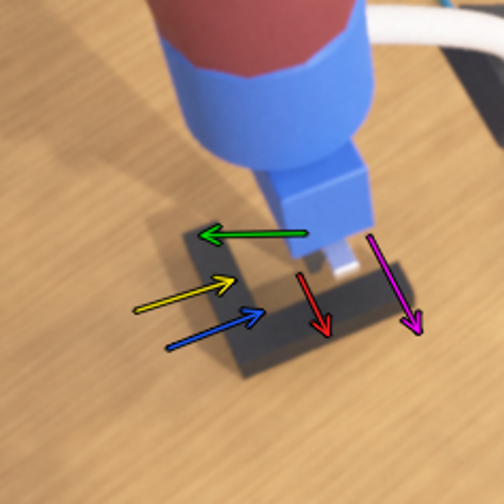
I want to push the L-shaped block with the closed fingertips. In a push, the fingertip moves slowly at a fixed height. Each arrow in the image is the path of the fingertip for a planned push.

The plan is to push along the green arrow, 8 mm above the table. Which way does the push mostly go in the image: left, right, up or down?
left

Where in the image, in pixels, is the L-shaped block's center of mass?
[281, 304]

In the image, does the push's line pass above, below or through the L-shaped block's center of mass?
Above it

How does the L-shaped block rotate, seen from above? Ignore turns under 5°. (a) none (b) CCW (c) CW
b
